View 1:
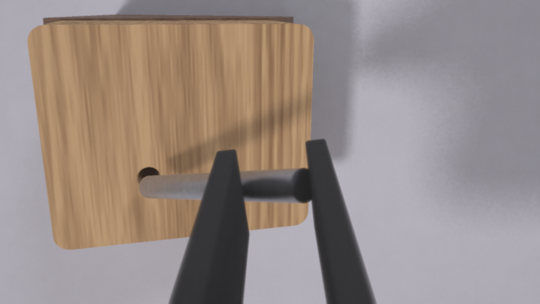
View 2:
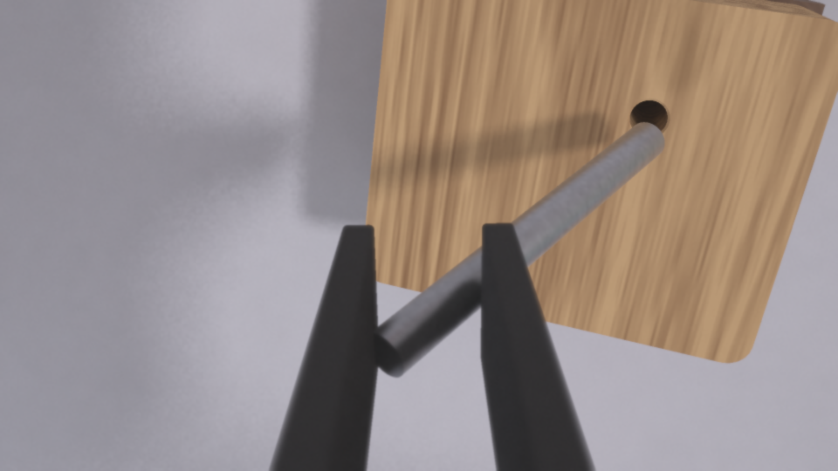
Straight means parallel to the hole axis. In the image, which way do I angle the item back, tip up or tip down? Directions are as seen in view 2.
Tip down

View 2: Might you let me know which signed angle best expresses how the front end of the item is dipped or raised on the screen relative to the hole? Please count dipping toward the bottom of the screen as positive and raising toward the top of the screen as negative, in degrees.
-14°

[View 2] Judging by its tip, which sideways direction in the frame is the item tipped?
Right

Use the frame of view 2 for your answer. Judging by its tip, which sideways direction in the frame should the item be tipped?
Left

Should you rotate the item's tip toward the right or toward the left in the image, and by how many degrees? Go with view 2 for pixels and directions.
Toward the left, 27°

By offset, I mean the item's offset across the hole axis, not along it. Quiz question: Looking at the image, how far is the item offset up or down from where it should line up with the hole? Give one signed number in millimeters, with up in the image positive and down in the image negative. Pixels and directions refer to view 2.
-1.1 mm

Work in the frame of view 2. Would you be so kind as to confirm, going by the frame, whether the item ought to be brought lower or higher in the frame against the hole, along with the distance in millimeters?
Higher, 1.1 mm

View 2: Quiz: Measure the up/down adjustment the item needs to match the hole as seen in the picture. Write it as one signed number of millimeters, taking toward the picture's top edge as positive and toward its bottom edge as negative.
+1.1 mm
